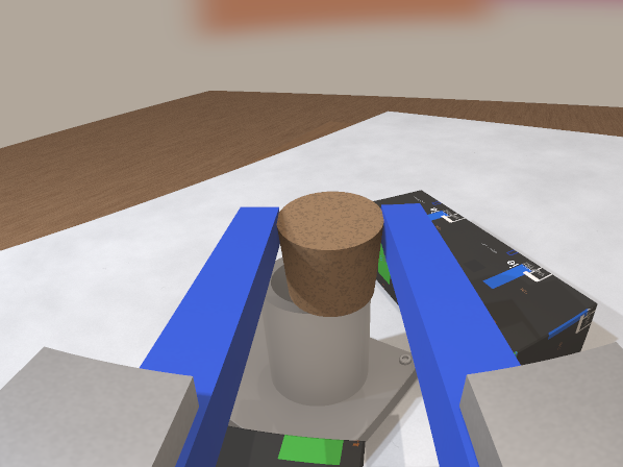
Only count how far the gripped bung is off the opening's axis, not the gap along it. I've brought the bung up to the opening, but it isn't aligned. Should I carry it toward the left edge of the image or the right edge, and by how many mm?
The left edge, 5.4 mm
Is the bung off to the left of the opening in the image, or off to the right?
It's off to the right.
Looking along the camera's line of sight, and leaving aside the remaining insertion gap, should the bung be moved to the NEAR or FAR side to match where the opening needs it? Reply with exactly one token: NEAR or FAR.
FAR
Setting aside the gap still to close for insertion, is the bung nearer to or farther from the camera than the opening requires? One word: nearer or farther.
nearer
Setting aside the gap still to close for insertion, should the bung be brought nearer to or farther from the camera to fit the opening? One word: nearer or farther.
farther
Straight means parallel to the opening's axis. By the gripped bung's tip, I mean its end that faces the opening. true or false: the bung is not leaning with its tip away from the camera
false
